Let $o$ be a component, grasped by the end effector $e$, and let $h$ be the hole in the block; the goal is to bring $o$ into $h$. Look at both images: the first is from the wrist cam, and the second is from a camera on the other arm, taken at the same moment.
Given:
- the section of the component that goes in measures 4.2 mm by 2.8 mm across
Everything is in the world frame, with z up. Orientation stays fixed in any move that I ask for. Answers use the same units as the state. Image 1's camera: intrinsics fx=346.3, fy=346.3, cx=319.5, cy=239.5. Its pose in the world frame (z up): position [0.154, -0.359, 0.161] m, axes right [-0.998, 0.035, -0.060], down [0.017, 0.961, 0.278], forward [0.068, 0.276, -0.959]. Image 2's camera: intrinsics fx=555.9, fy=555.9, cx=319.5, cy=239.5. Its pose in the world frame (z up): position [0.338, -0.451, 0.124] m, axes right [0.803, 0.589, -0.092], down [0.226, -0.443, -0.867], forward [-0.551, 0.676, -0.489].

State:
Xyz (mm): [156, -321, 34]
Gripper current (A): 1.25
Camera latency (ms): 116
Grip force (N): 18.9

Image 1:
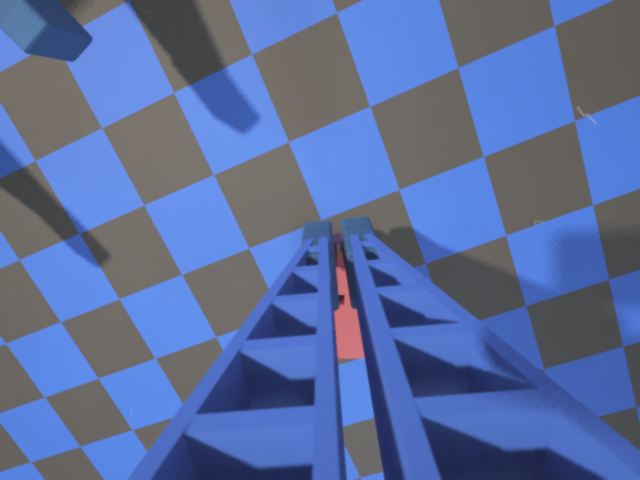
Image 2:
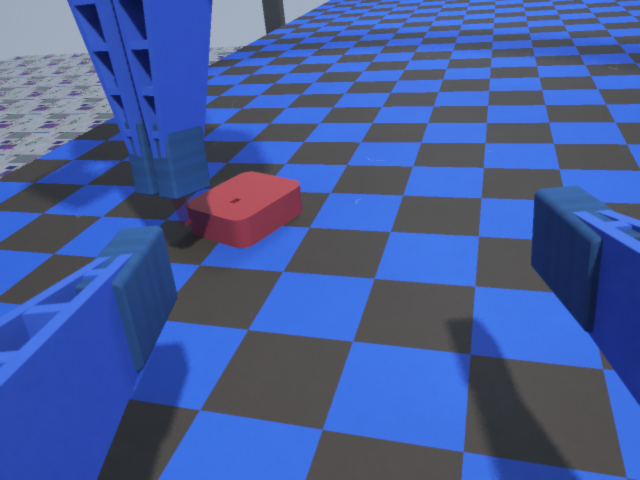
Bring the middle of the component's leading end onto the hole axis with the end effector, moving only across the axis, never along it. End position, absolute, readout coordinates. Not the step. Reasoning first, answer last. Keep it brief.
Now at [156, -321, 34]
Move by [-1, 31, 0]
x: 156 - 1 = 155
y: -321 + 31 = -290
z: 34 + 0 = 34
Final answer: [155, -290, 34]

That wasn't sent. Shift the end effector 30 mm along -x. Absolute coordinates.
[126, -321, 34]
